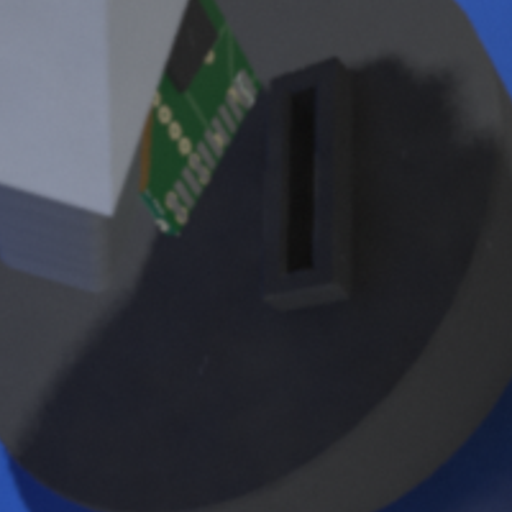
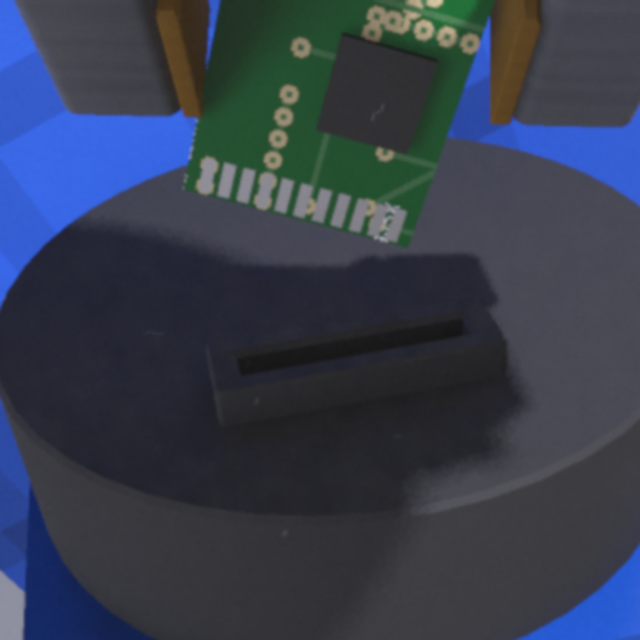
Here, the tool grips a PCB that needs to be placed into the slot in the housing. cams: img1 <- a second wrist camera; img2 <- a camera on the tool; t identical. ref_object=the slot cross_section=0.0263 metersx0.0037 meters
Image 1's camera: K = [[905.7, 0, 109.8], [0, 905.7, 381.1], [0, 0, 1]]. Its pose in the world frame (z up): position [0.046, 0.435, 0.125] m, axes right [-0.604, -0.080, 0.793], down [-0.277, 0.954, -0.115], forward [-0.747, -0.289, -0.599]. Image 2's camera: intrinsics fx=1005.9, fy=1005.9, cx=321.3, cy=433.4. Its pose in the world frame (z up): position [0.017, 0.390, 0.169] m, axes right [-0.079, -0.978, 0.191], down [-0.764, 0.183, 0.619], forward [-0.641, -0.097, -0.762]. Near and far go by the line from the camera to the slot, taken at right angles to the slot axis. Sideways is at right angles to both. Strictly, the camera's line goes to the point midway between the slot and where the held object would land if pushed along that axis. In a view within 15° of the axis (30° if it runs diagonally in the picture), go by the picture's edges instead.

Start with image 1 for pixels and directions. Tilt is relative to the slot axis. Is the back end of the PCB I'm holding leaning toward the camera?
No.
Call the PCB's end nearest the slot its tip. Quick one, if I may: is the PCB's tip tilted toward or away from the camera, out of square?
Toward
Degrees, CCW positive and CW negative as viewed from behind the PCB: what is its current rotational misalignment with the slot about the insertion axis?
-13°
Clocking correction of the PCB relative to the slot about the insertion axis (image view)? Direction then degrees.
CCW 13 deg
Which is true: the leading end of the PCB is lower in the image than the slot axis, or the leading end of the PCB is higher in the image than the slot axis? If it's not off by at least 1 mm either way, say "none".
lower
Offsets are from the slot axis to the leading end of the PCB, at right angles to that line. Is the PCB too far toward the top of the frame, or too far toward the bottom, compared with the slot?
Too far toward the bottom
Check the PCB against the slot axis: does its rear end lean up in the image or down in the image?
up
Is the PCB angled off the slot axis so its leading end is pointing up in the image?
no
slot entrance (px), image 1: (299, 174)
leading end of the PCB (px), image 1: (216, 158)
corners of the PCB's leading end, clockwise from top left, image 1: (251, 88), (262, 86), (178, 235), (167, 236)
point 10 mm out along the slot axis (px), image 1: (261, 137)
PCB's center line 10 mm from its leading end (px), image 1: (174, 91)
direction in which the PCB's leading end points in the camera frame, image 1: [0.53, 0.59, 0.61]
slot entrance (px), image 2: (353, 342)
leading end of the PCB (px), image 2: (297, 216)
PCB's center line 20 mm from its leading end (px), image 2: (350, 23)
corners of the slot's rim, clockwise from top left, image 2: (235, 353), (462, 313), (471, 330), (240, 372)
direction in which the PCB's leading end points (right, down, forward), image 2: [-0.26, 0.77, 0.58]
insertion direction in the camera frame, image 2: [0.08, 0.76, 0.64]
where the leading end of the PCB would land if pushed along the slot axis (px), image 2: (309, 333)
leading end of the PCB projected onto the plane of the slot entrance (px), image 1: (275, 211)
